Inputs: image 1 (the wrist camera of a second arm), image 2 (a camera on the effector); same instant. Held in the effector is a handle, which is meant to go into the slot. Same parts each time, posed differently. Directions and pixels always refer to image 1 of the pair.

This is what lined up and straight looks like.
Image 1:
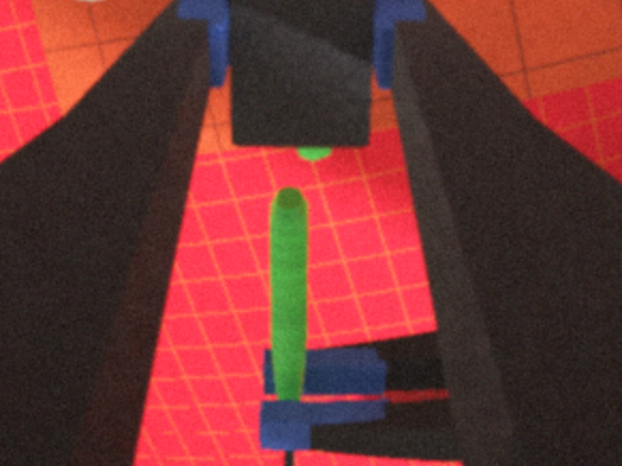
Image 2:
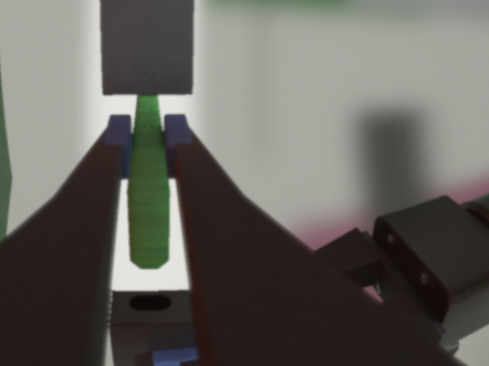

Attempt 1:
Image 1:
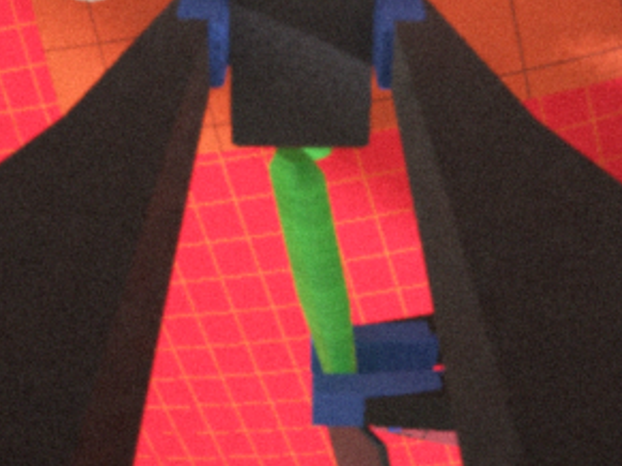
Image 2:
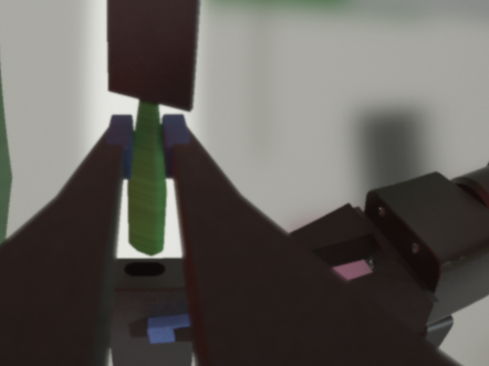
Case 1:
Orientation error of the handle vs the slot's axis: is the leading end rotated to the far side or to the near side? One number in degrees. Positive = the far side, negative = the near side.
1.7
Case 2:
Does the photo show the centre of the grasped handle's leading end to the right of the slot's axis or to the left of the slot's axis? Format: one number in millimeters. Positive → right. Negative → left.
0.5
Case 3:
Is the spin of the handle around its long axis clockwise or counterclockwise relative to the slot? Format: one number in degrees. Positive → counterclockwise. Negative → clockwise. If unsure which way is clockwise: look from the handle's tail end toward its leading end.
-26.8
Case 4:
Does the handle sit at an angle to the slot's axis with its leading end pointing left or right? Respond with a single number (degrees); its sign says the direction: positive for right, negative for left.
-10.5
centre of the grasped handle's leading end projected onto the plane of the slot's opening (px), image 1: (292, 101)

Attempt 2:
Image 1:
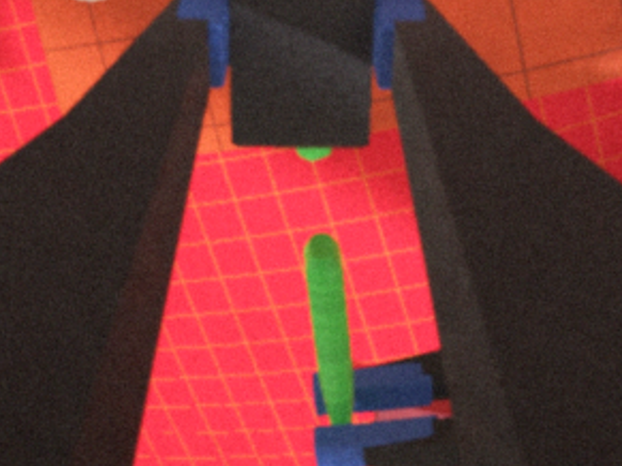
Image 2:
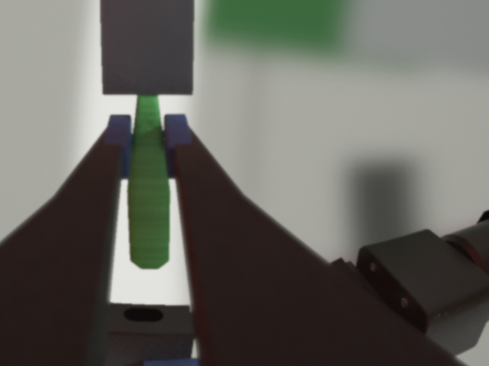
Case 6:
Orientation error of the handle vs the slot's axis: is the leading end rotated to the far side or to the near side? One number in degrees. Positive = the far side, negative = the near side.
-3.8
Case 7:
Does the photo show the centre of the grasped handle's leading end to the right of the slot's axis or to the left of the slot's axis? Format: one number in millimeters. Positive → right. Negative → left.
6.6
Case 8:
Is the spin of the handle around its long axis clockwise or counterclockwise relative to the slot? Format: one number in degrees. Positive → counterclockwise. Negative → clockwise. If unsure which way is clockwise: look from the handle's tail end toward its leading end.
-2.3
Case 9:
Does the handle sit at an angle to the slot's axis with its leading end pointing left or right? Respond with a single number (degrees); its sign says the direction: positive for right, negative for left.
-5.8
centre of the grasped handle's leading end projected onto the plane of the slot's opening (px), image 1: (324, 102)
